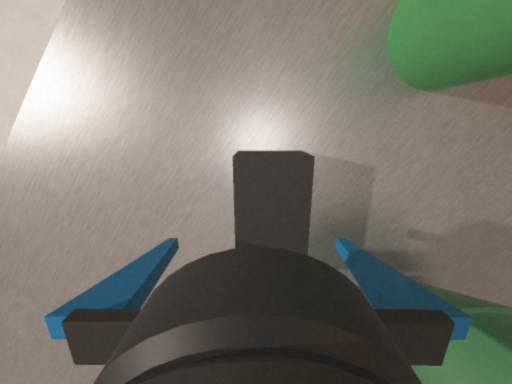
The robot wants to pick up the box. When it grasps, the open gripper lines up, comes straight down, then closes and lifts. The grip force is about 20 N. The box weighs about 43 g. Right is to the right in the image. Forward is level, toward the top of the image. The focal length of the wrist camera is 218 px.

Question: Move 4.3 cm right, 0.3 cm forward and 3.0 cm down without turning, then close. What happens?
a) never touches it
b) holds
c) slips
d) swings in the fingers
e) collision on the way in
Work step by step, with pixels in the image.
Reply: Open fingertips: [253, 218] and [382, 218]
Their height above the table: 2.5 cm
Way in: a finger hits the box at [247, 231].
Answer: e
